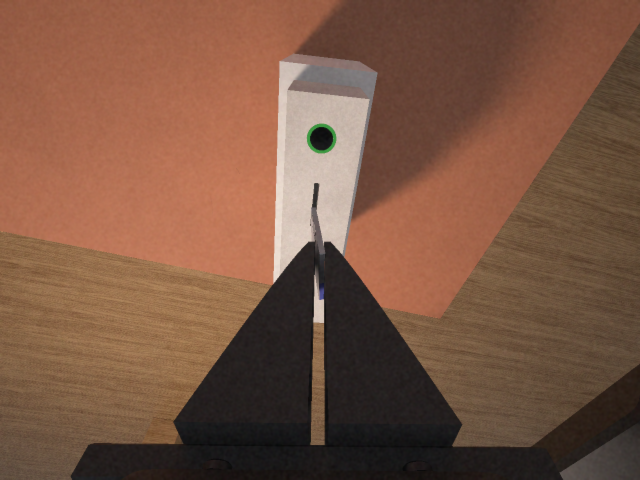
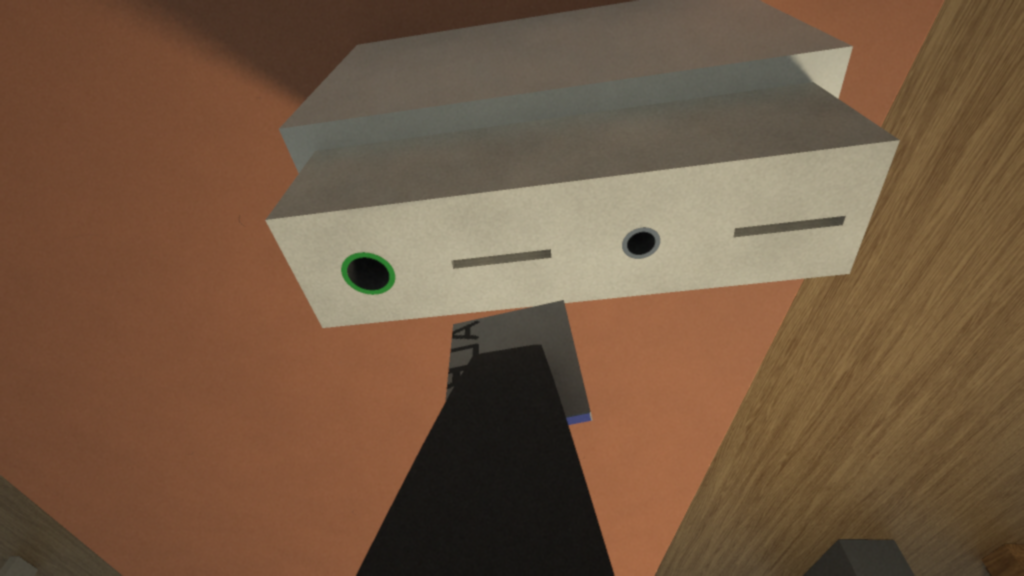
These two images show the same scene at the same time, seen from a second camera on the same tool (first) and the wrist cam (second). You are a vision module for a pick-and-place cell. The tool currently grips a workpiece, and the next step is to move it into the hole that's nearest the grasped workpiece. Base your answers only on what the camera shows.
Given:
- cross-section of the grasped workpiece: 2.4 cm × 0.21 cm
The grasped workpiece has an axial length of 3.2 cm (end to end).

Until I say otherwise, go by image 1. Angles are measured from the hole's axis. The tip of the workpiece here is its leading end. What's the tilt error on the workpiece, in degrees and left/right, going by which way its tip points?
7.1° left

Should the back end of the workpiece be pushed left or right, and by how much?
Left, 7.1°

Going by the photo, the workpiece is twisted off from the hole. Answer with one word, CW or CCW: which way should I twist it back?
CW

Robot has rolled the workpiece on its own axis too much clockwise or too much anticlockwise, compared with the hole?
anticlockwise

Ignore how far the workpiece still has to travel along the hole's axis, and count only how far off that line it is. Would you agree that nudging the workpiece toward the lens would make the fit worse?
No

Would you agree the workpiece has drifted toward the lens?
No

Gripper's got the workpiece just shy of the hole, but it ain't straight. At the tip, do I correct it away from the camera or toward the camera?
Away

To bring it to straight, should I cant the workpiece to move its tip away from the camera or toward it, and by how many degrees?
Tip away from the camera, 3.9°

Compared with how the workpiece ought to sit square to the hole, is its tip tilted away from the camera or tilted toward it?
Toward it
